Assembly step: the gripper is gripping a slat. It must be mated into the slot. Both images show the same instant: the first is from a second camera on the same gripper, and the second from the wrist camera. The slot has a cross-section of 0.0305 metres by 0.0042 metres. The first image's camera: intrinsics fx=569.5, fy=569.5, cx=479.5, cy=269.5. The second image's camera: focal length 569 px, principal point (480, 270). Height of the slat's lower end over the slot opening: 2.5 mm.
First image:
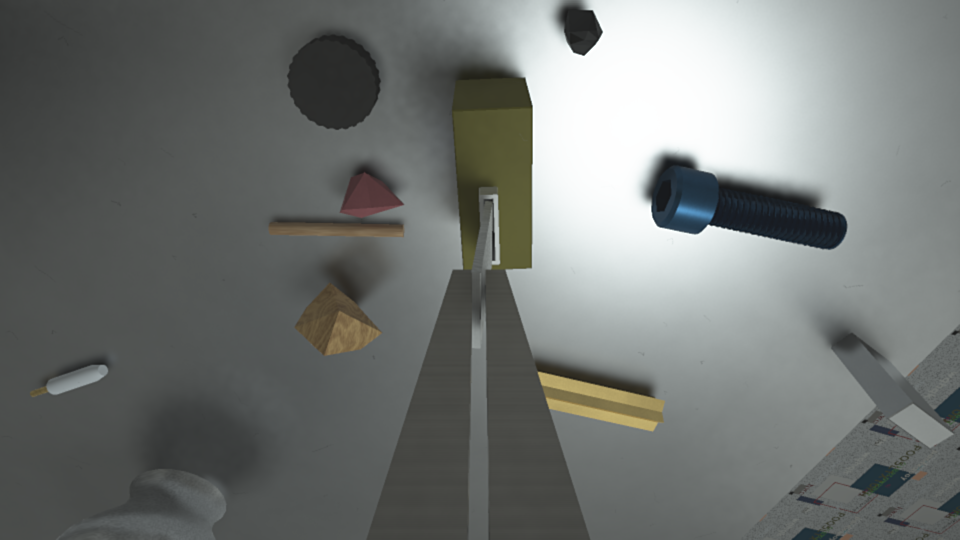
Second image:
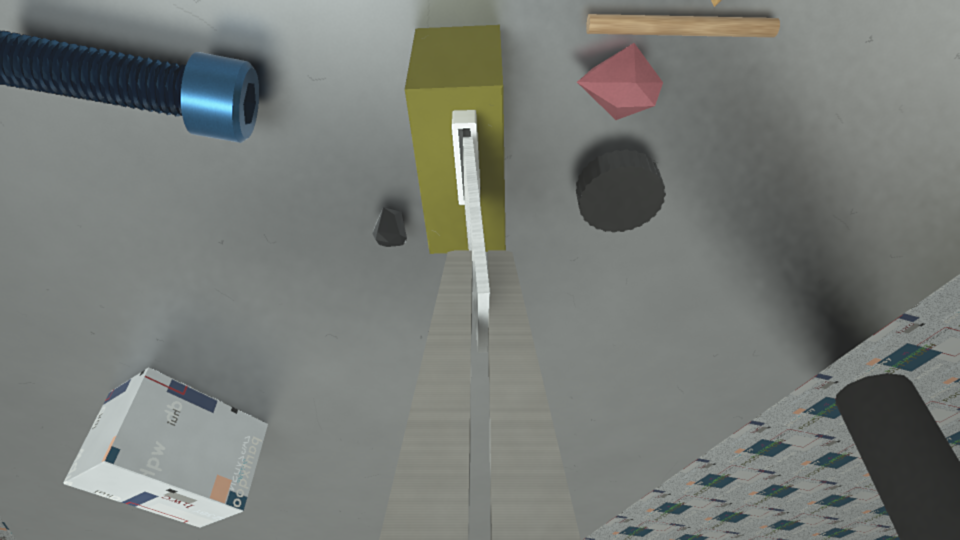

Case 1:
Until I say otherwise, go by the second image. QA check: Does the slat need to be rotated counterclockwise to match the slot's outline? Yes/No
Yes
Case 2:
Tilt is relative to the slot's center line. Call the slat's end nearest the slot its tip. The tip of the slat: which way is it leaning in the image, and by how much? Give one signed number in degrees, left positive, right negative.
5°
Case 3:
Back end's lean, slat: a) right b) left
a
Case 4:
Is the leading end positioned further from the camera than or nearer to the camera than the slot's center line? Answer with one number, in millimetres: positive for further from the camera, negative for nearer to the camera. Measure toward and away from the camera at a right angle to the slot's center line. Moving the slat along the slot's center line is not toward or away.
0.2
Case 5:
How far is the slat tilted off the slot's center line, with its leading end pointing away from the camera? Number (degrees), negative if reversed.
-5
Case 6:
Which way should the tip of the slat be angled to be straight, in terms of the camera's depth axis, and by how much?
Away from the camera, 5°
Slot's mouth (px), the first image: (489, 231)
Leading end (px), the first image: (488, 233)
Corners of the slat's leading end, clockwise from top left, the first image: (485, 200), (492, 201), (491, 264), (484, 263)
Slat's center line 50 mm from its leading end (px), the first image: (479, 292)
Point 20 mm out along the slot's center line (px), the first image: (490, 255)
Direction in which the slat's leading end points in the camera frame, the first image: [0.08, -0.47, 0.88]
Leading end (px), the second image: (468, 171)
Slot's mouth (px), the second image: (466, 166)
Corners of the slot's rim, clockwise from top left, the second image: (457, 128), (470, 127), (475, 200), (463, 200)
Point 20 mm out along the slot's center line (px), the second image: (465, 203)
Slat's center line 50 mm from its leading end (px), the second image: (479, 287)
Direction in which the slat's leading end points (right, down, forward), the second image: [-0.08, -0.78, 0.62]
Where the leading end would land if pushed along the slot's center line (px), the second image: (468, 166)
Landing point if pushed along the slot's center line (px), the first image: (488, 230)
